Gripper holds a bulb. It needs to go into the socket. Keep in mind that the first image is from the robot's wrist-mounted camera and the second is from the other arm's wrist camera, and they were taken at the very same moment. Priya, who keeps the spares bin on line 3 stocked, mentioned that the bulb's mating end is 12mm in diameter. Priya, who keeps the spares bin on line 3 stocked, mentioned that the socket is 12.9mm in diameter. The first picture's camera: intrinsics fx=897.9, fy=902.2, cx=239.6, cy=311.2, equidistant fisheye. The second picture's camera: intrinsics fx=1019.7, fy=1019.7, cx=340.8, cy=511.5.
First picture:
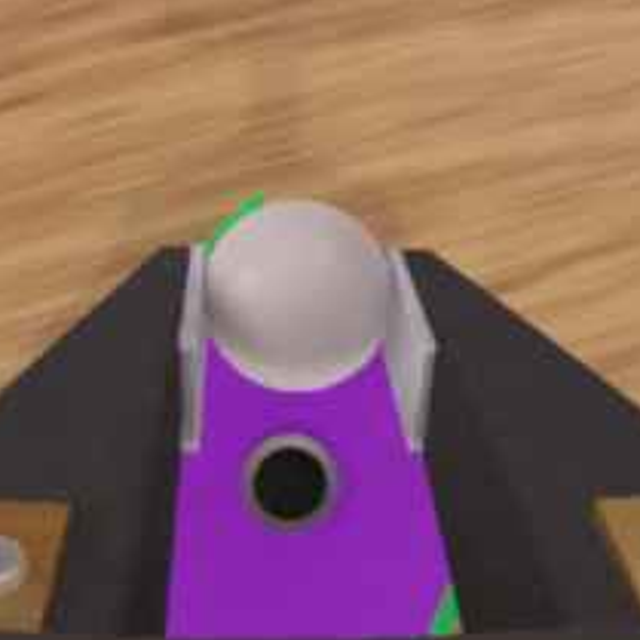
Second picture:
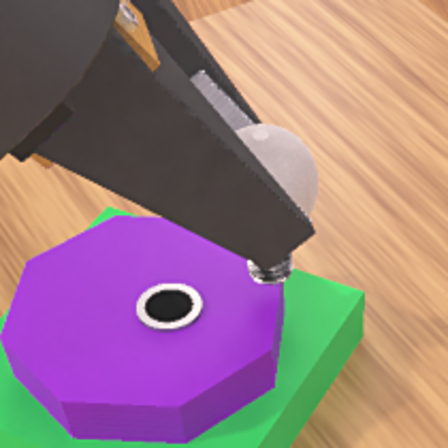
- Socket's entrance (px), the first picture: (290, 483)
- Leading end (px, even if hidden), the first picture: (287, 320)
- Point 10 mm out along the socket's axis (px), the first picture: (293, 487)
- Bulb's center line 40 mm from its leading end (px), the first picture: (303, 281)
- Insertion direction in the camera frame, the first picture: [0.00, 0.13, 0.99]
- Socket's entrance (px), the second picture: (169, 305)
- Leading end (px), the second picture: (270, 270)
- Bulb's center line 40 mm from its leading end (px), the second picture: (260, 138)
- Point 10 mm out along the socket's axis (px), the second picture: (163, 276)
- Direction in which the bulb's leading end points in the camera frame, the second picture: [0.00, 0.58, 0.82]
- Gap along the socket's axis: 4 mm
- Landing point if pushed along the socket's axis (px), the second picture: (271, 281)
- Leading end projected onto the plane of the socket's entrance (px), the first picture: (286, 322)
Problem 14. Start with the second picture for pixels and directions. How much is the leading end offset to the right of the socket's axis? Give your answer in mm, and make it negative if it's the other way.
28
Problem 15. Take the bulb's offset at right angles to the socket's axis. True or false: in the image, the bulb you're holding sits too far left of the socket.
False
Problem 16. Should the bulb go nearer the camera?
Yes
